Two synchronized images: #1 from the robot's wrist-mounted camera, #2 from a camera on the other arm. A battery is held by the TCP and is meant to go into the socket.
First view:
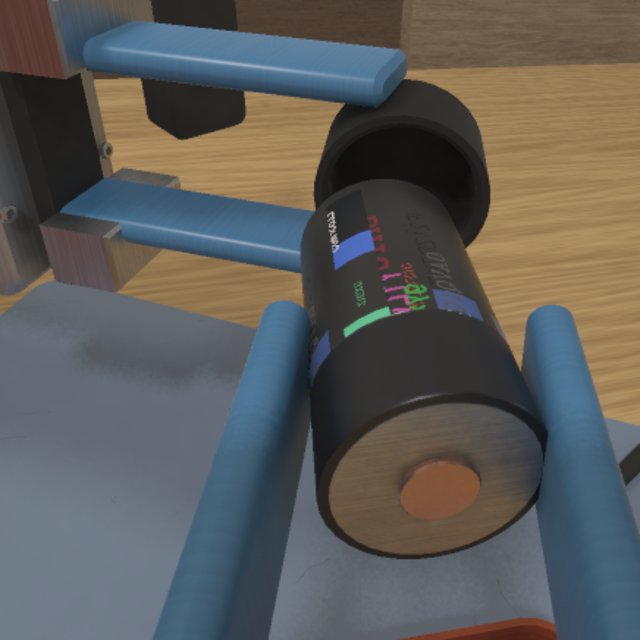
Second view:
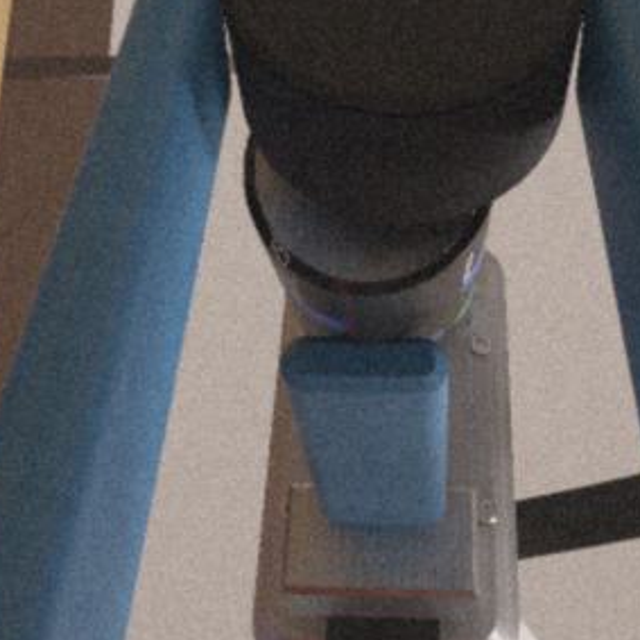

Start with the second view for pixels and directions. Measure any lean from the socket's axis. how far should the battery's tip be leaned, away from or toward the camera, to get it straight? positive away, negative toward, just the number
+10.9°
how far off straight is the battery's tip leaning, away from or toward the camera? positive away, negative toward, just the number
-10.9°
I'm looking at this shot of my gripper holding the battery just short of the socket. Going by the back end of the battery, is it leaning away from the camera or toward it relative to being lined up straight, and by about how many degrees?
Away from the camera, 10.9°
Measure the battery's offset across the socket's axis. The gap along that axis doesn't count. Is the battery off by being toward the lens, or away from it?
Toward the lens, 4 mm.
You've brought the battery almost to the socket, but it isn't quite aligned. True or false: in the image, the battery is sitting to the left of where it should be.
True
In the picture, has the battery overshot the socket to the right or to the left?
It has overshot to the left.
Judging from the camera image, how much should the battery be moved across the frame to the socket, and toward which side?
4 mm toward the right
